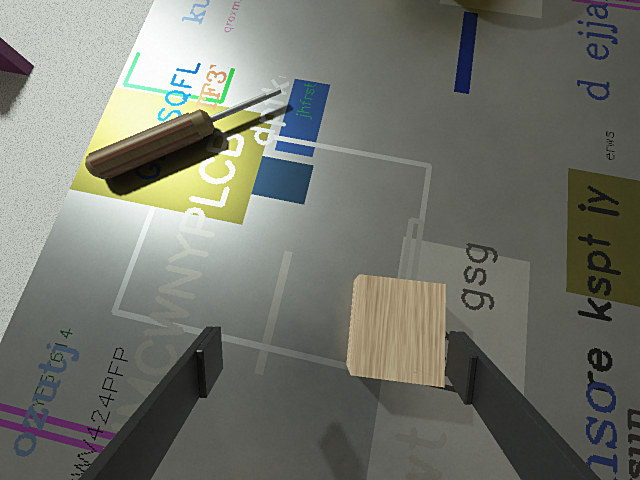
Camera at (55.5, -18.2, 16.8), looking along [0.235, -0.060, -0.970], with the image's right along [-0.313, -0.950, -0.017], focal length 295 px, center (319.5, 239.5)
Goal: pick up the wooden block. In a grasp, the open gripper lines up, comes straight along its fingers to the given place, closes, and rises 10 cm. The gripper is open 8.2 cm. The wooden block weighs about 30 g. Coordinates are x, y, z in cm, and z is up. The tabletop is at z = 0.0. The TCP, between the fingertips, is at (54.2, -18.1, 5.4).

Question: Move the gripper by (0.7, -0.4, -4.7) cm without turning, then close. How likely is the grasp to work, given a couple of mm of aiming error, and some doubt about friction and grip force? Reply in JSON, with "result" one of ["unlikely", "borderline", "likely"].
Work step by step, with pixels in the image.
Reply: Open fingertips: (255, 321) and (411, 324)
Their height above the table: 0.7 cm
Way in: a finger hits the wooden block at (431, 369).
Answer: {"result": "unlikely"}
